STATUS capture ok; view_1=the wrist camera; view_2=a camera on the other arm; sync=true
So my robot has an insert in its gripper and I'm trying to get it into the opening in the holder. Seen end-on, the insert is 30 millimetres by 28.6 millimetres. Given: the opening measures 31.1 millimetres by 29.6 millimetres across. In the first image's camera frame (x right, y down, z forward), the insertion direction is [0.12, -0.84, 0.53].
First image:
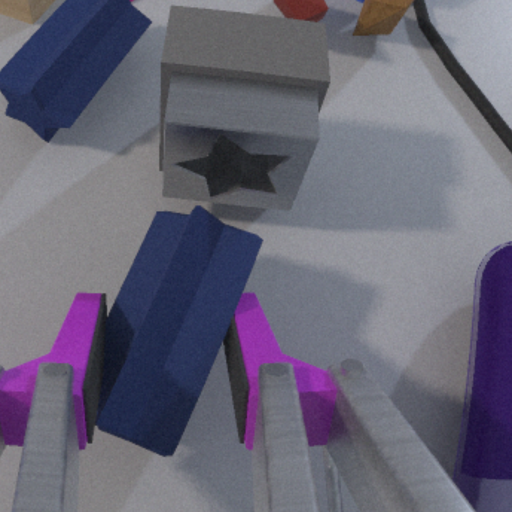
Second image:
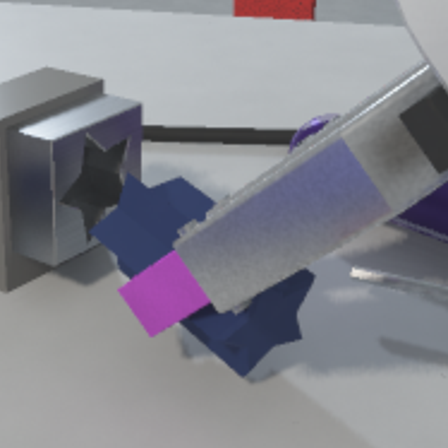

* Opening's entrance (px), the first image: [234, 171]
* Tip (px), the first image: [214, 229]
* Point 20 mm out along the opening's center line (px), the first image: [229, 239]
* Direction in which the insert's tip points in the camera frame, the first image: [0.40, -0.84, 0.37]
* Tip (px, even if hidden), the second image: [135, 215]
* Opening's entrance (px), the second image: [99, 184]
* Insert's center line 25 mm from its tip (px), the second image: [190, 259]
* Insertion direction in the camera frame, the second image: [-0.71, -0.32, 0.63]
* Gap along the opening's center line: 16 mm
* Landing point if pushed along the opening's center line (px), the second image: [91, 201]
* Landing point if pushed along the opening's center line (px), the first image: [218, 178]
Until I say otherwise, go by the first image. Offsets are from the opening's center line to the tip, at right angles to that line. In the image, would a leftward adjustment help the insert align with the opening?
No
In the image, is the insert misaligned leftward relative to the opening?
Yes
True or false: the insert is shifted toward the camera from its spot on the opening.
False
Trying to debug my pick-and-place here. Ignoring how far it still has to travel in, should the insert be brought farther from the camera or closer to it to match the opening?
Closer
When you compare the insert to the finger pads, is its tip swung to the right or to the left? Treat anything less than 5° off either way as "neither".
Right
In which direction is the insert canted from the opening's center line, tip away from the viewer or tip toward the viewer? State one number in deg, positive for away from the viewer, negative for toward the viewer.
-7
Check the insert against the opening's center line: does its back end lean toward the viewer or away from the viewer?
Away
